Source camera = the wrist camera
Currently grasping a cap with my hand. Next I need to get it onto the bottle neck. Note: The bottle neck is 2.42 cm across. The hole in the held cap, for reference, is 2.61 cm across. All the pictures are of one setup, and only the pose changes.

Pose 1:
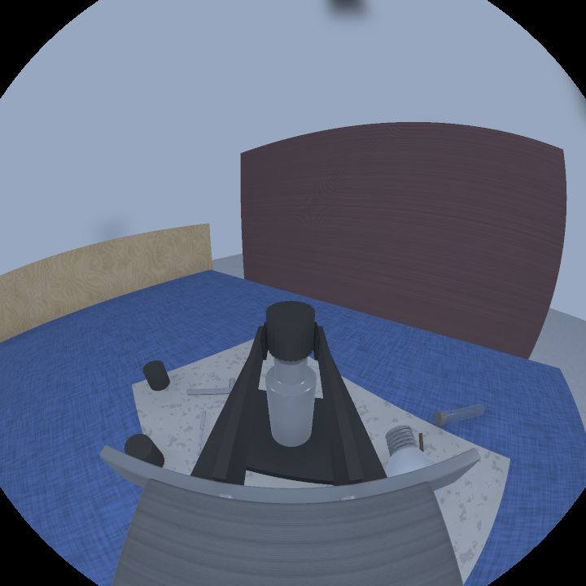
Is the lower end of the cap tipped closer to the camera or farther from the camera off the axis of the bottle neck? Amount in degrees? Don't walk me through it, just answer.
0°
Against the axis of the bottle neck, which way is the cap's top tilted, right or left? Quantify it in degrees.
0°
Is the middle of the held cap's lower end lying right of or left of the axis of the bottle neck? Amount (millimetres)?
0.0 mm
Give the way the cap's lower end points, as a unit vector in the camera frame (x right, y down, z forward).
[0.00, 0.93, 0.35]

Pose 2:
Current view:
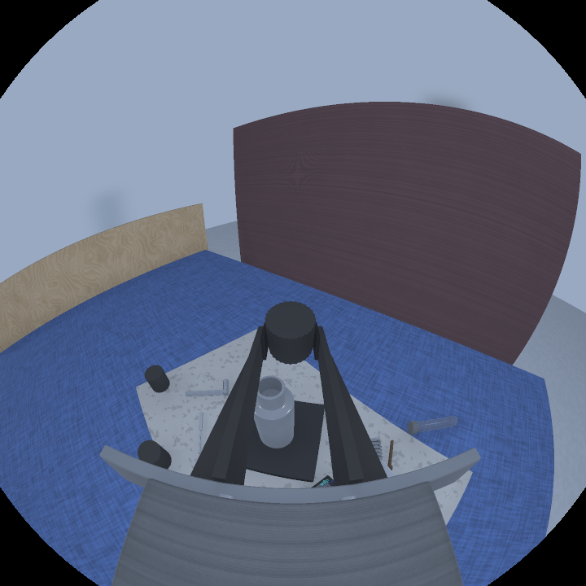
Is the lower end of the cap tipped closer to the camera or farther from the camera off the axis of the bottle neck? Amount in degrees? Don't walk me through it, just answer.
11° farther
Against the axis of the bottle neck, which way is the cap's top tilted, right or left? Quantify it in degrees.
1° left
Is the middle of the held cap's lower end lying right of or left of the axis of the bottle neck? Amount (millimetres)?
17.7 mm right
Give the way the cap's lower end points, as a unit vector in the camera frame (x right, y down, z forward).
[0.00, 0.76, 0.65]

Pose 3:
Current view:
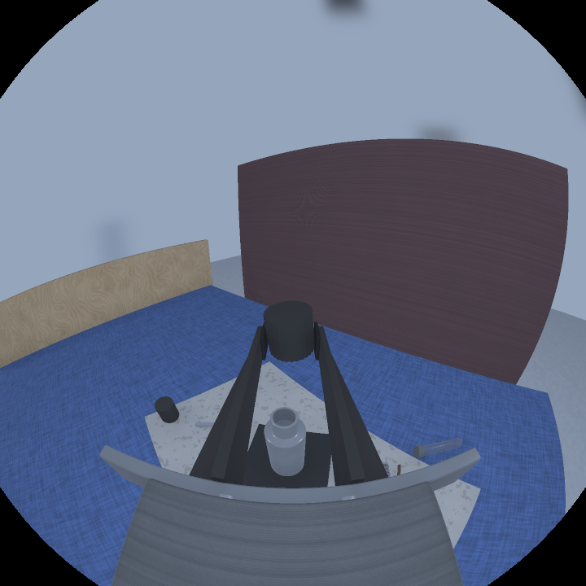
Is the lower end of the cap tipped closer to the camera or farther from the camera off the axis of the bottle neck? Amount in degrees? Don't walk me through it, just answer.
2° farther
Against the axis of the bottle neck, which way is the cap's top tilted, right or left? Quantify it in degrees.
5° left
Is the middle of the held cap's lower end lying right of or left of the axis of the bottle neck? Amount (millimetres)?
8.1 mm right
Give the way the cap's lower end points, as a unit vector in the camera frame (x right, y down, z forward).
[0.10, 0.92, 0.39]

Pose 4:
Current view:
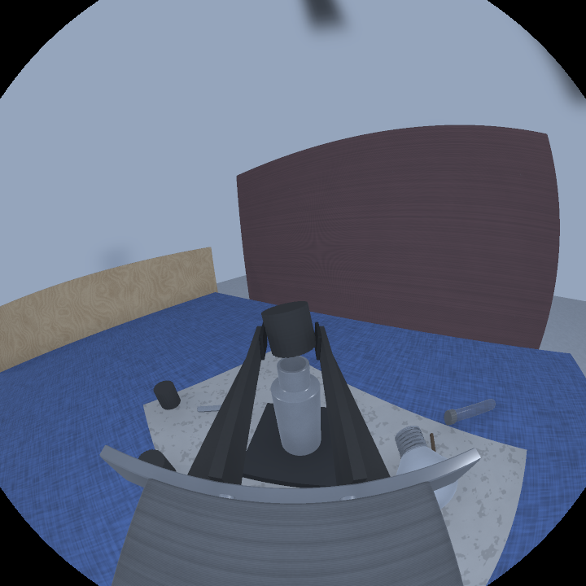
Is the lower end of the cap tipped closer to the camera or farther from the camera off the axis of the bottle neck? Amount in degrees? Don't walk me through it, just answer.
9° closer
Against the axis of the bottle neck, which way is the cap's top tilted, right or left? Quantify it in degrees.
8° left
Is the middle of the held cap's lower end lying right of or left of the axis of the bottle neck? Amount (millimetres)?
1.9 mm right
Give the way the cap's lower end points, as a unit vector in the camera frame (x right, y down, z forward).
[0.22, 0.97, 0.13]

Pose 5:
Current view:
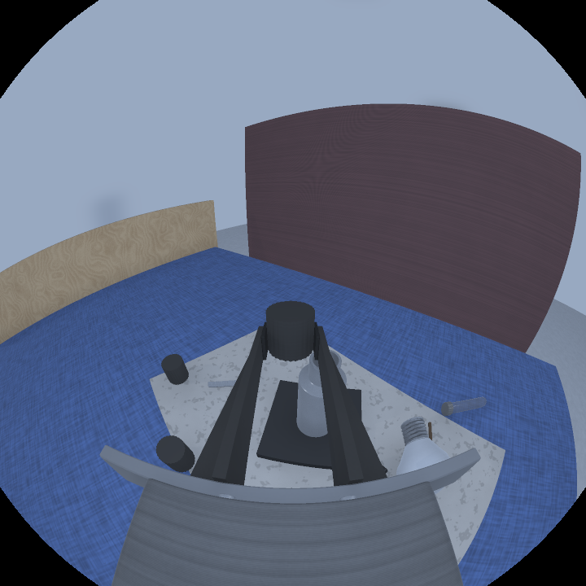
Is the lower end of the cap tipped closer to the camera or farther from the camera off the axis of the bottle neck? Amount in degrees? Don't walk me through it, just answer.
8° closer
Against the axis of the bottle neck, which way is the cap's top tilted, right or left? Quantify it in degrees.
1° left
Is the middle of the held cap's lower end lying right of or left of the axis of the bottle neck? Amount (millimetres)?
25.6 mm left
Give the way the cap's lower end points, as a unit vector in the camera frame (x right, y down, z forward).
[0.00, 0.93, 0.35]

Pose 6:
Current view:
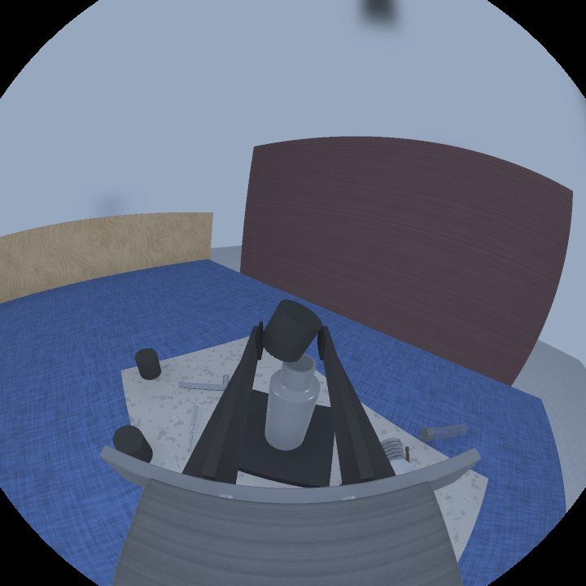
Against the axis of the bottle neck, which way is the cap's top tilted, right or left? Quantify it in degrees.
21° right
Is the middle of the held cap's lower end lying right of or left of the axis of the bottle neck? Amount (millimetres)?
14.8 mm left
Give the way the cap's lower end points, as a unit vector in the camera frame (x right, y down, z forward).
[-0.47, 0.82, 0.33]

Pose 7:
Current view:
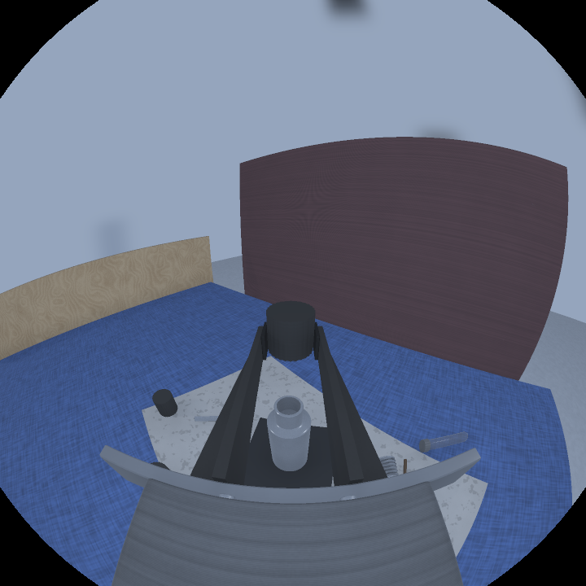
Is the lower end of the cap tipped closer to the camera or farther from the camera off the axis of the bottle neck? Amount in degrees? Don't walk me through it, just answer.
0°
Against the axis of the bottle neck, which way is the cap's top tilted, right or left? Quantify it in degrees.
1° right
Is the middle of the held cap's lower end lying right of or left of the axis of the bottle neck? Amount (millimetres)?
1.9 mm right
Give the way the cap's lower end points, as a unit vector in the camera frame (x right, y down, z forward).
[-0.01, 0.93, 0.36]
